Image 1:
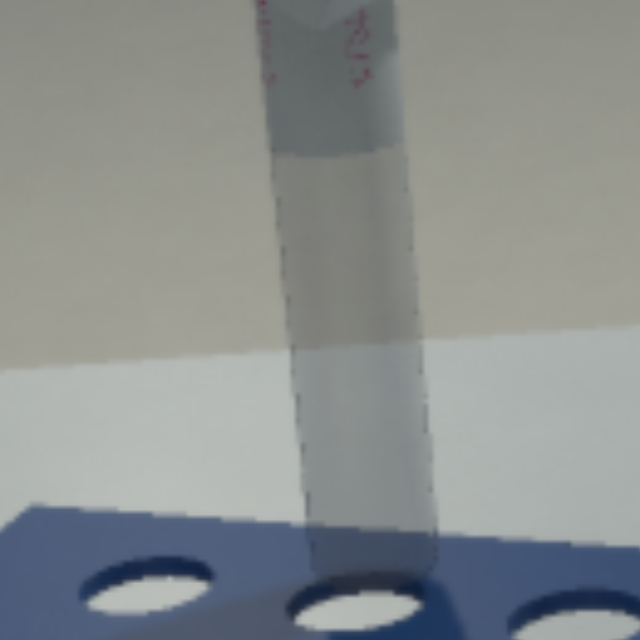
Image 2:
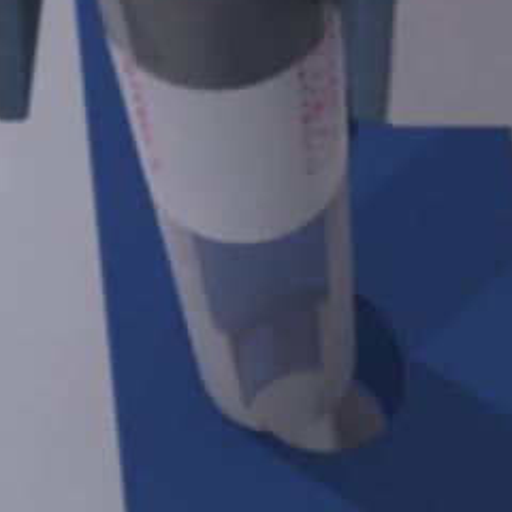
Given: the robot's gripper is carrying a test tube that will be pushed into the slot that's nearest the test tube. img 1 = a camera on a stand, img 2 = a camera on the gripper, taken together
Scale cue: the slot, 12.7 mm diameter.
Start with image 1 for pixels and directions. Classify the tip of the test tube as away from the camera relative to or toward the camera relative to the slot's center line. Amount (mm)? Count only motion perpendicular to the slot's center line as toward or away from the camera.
Away, 2.8 mm
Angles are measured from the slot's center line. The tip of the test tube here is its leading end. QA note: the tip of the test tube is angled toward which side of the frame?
Left
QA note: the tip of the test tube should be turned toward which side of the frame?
Right
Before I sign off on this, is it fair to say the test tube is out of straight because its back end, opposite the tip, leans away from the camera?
Yes
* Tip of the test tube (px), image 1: (376, 569)
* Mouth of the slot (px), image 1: (356, 601)
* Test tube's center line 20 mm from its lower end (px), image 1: (356, 355)
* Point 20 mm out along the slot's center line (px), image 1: (328, 391)
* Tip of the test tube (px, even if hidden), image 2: (277, 357)
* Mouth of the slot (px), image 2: (323, 366)
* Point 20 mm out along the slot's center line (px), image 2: (335, 273)
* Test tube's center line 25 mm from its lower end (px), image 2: (257, 235)
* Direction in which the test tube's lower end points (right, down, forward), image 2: [0.10, 0.52, 0.85]
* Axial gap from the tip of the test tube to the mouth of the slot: 1.6 mm
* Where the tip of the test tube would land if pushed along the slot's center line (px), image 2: (276, 364)
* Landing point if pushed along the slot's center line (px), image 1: (378, 585)
